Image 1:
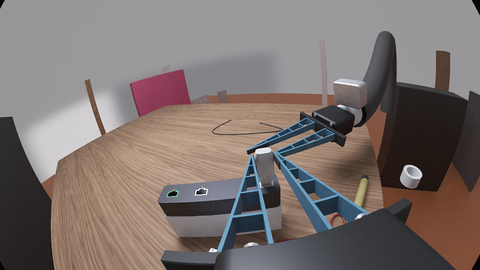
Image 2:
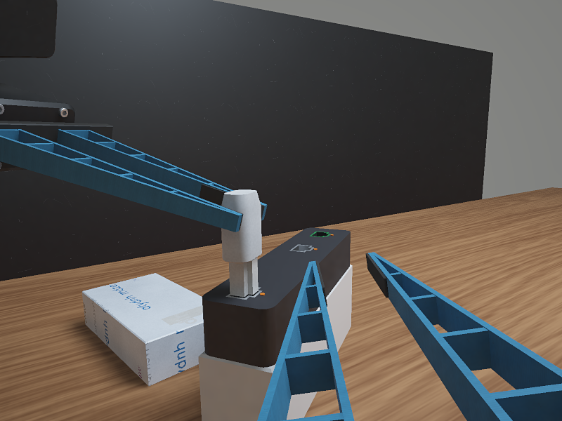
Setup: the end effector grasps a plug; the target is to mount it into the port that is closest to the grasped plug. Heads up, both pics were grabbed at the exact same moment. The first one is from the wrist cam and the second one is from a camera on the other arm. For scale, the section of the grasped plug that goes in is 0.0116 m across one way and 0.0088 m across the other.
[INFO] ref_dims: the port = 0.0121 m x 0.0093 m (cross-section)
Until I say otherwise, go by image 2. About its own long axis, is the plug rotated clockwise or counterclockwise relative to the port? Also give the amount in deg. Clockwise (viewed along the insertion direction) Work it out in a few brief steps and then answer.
Across its bottom, its midline runs from (234, 290) to (253, 292)
Matched to the port, that would run from (234, 290) to (253, 292)
So it's rolled about 0°
Answer: 0°

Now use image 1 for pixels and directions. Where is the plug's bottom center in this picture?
(266, 184)

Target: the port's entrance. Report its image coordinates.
(266, 184)

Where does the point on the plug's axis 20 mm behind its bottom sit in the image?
(265, 169)

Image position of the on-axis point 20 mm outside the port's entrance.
(265, 169)

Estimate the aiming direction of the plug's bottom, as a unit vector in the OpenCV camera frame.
[0.16, 0.90, 0.40]

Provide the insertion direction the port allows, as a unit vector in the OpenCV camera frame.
[0.16, 0.90, 0.40]

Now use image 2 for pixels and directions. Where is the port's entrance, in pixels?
(243, 292)

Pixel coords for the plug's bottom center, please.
(243, 291)

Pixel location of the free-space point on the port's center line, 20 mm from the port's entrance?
(242, 245)

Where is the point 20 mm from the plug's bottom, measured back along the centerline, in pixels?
(242, 245)

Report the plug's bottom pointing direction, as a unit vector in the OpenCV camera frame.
[0.01, 0.98, 0.18]

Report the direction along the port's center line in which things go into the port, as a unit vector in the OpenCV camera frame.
[0.01, 0.98, 0.18]

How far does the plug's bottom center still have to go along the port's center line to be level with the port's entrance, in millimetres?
0.2 mm

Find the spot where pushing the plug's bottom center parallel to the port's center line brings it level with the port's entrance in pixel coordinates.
(243, 291)

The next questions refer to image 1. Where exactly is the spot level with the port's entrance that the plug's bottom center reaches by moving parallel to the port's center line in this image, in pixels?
(266, 184)
